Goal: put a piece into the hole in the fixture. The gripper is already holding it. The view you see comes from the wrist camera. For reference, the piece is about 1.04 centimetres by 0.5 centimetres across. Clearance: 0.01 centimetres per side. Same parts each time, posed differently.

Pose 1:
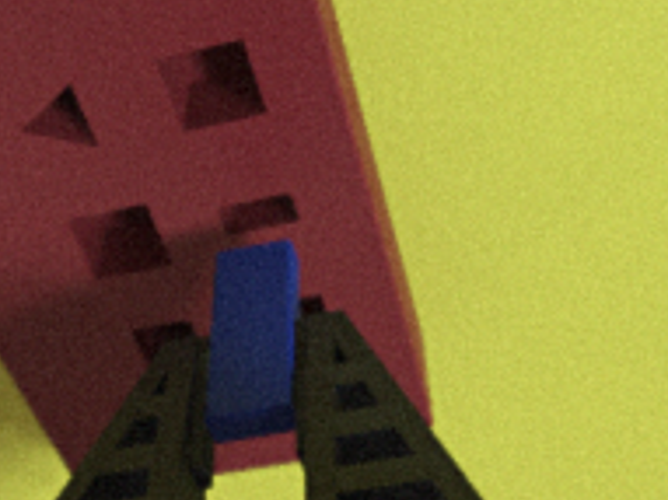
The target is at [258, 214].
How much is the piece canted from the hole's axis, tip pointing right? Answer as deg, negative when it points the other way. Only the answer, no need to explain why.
0.0
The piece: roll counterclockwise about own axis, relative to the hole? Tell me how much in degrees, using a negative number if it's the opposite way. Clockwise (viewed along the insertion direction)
0.0
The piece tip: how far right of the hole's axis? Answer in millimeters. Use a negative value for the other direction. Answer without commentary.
0.0
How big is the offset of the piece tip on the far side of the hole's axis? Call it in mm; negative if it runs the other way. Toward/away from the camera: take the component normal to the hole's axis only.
0.0
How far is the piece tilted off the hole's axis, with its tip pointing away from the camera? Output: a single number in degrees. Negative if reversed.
0.0
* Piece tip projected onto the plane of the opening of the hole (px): [258, 214]

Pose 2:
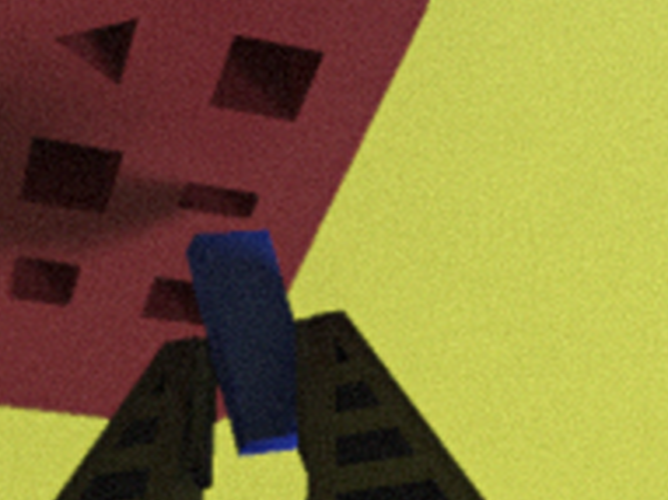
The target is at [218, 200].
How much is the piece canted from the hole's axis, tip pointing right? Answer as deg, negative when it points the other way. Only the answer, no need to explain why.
-10.3
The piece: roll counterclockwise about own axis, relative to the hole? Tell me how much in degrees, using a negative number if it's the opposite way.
0.8
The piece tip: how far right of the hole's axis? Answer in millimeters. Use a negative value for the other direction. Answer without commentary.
0.8
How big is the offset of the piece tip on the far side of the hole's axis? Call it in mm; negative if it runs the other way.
-2.4
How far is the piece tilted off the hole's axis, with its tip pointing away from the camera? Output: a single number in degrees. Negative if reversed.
-13.9
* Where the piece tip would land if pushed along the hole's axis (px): [223, 188]

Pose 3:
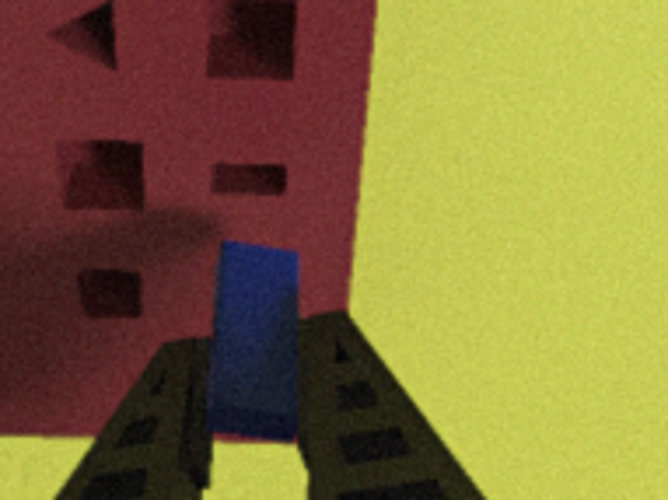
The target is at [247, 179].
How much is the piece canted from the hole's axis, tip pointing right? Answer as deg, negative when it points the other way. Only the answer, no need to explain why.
0.1
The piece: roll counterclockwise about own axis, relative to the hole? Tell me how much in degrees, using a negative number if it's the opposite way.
-10.0
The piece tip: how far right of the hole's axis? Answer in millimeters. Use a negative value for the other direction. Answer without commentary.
1.6
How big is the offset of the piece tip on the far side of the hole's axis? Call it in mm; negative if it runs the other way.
4.2
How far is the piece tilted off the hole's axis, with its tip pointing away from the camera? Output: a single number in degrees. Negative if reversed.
-2.6
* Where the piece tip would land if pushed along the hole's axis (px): [258, 204]

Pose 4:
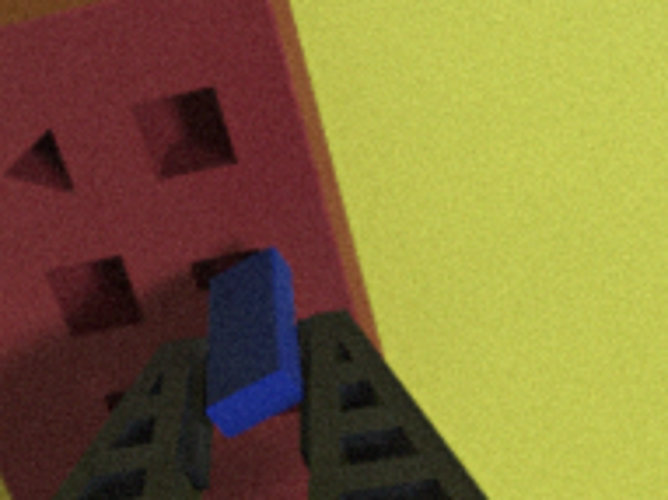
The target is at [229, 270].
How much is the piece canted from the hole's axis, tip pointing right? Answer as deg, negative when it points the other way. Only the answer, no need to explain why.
-5.0
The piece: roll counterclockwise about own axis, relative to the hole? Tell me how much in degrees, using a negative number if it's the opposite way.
17.4
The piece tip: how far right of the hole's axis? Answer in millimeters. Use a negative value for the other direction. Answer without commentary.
2.9
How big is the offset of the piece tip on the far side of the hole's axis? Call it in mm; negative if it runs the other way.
-4.3
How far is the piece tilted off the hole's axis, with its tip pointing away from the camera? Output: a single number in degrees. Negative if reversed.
2.0
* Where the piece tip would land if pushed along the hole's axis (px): [253, 248]

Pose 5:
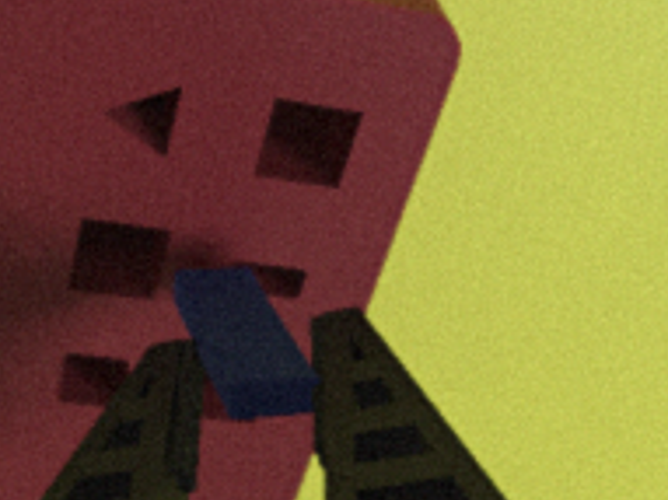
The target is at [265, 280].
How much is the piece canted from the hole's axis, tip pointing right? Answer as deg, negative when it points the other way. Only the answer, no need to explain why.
-11.8
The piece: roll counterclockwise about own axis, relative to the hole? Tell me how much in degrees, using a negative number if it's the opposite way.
6.1
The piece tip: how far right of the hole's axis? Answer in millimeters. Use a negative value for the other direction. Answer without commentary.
-7.4
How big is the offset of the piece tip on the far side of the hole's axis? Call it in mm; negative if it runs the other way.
-2.2
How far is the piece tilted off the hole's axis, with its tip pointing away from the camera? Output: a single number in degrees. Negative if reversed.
7.8
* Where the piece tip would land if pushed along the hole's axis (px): [210, 275]

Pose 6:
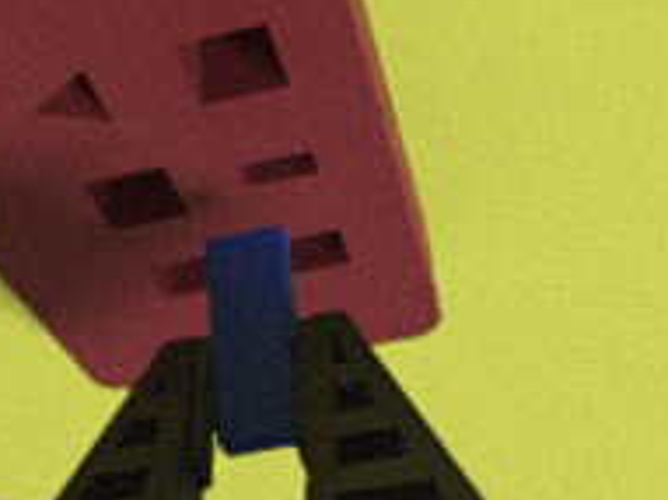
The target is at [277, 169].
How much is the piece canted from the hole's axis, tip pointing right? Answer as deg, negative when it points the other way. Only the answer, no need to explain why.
-1.2
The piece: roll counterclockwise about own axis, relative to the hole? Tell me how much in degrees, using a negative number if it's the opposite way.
0.0
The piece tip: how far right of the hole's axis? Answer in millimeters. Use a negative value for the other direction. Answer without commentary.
-4.8
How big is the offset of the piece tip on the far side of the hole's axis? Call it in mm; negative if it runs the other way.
-0.4
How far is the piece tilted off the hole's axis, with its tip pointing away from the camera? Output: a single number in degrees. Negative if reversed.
-0.6
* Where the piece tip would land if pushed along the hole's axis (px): [242, 170]

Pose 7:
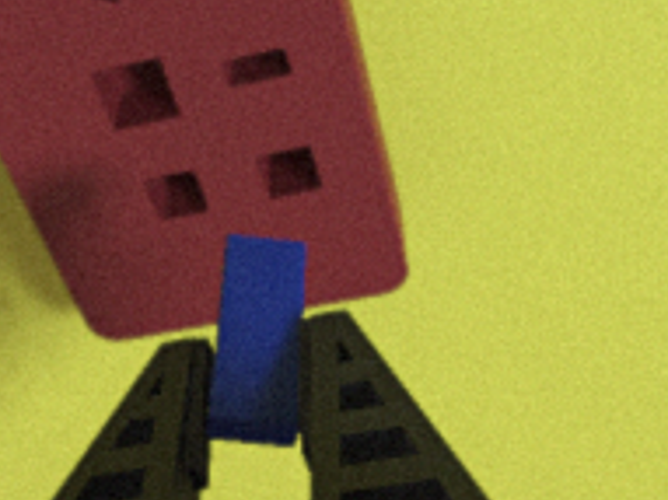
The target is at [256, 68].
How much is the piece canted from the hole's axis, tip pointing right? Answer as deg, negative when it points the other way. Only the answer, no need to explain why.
2.1
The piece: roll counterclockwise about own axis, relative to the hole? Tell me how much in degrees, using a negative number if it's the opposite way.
-21.0
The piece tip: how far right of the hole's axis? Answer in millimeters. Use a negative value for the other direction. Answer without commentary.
1.8
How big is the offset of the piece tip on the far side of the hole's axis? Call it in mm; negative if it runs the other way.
0.4
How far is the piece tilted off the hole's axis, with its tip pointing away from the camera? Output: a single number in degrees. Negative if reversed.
-6.8
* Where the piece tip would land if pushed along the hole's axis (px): [267, 70]
